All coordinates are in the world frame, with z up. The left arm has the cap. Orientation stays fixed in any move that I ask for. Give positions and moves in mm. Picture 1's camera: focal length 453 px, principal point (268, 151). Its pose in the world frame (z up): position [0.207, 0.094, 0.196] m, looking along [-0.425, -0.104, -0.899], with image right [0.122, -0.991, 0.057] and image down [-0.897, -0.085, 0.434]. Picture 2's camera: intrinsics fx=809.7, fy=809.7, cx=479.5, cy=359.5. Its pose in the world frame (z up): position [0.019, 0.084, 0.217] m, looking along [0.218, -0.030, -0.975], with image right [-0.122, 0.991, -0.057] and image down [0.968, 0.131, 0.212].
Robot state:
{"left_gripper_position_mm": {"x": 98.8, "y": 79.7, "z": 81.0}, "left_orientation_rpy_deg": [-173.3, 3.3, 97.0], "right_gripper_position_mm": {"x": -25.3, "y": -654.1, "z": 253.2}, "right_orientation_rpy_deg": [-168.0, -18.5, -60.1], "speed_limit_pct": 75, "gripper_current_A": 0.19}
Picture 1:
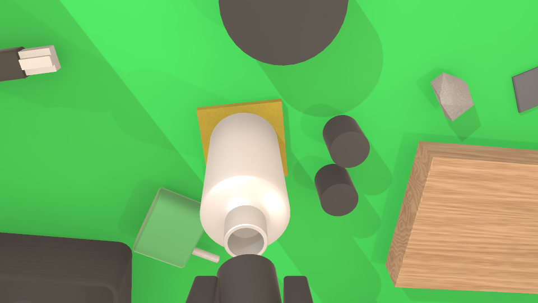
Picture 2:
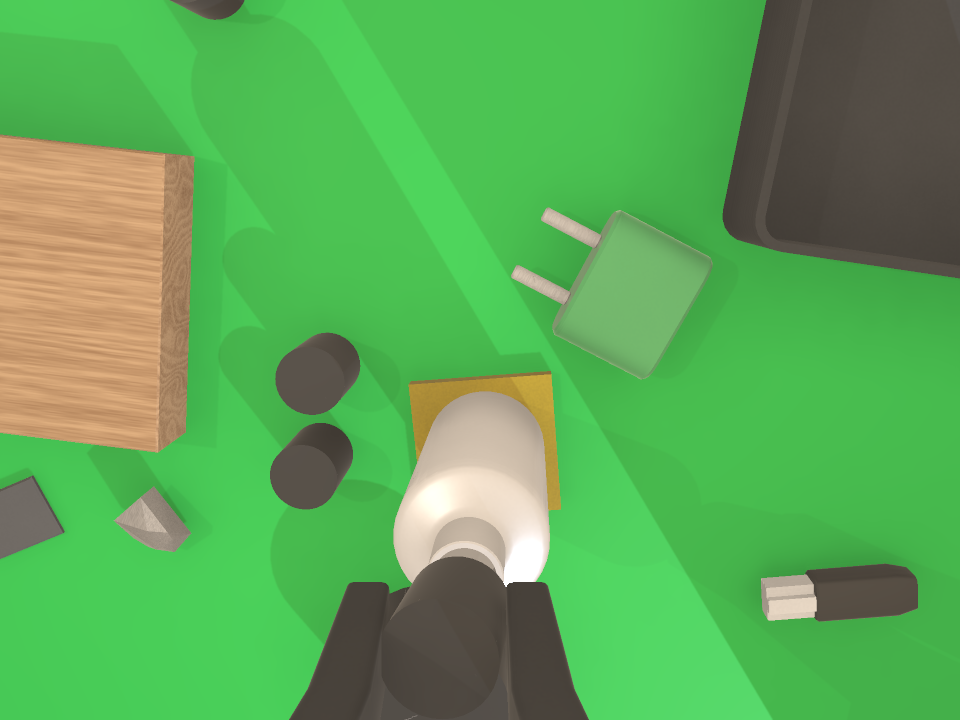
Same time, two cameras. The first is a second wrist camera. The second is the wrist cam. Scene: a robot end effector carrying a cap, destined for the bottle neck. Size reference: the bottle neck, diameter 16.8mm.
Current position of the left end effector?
{"x": 98.8, "y": 79.7, "z": 81.0}

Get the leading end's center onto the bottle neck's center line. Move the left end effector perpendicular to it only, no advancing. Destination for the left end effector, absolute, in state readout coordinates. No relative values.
{"x": 100.4, "y": 79.9, "z": 81.0}

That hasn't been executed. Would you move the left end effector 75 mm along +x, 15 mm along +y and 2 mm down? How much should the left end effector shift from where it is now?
{"x": 75.0, "y": 15.0, "z": -2.0}
